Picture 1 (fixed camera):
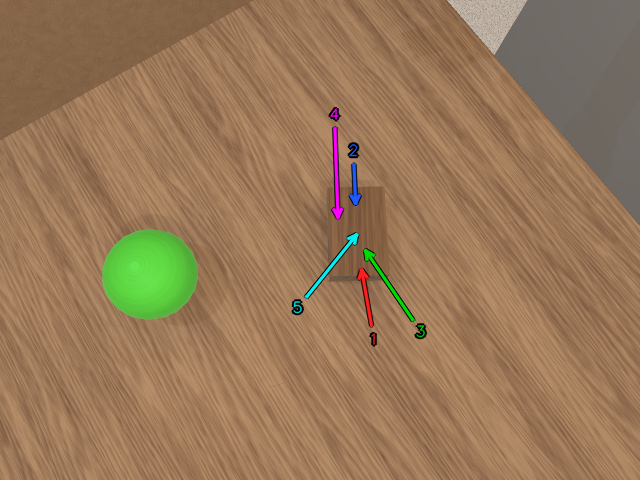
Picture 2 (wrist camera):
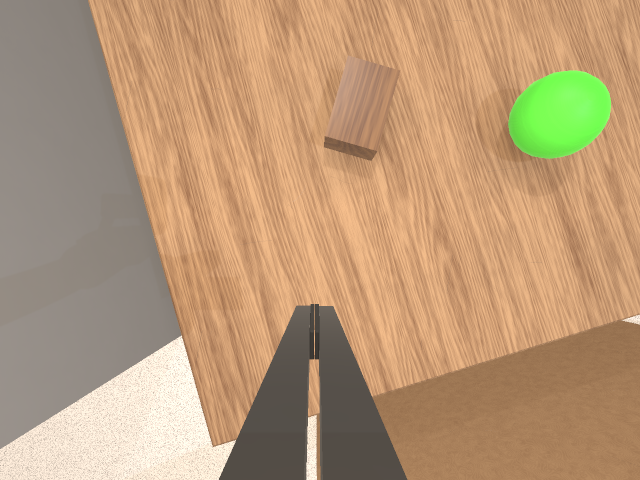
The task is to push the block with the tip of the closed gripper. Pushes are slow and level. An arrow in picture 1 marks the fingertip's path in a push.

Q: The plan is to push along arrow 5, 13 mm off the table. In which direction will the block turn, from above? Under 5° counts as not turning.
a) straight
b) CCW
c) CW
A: b
